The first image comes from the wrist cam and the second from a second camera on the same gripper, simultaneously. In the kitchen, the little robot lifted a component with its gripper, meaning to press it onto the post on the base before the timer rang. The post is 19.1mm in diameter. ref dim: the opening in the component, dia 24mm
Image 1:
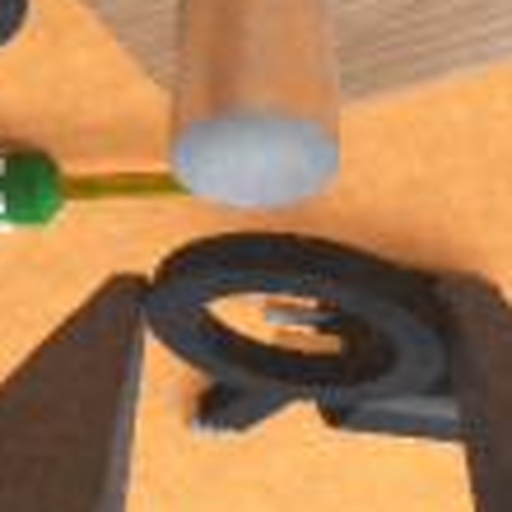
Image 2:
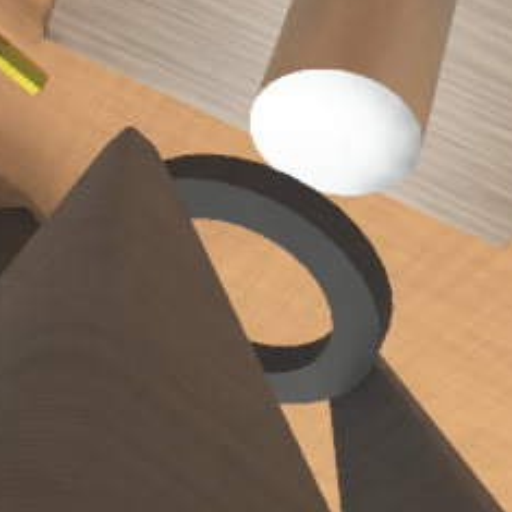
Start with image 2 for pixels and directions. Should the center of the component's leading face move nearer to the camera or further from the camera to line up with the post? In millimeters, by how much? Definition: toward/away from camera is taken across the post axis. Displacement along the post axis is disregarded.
15 mm nearer
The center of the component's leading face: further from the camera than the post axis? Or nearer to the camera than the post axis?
Further
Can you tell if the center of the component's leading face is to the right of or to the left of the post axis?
Left
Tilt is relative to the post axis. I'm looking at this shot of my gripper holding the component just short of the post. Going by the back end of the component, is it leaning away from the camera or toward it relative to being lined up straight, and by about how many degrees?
Toward the camera, 5°
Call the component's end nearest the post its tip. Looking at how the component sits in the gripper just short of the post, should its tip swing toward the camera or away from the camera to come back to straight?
Its tip should swing 5° toward the camera.
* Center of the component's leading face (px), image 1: [300, 307]
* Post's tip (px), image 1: [254, 160]
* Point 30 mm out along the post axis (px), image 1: [252, 414]
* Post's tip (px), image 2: [334, 135]
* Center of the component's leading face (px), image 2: [247, 272]
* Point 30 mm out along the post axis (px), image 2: [267, 355]
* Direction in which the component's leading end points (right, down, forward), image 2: [0.45, -0.68, 0.58]
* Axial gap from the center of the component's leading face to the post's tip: 11 mm
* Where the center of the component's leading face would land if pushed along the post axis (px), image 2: [270, 205]
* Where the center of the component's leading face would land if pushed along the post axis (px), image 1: [299, 228]
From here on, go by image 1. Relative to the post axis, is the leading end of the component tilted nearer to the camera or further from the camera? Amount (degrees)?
1° nearer
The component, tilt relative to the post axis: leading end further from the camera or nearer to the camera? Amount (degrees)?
1° nearer
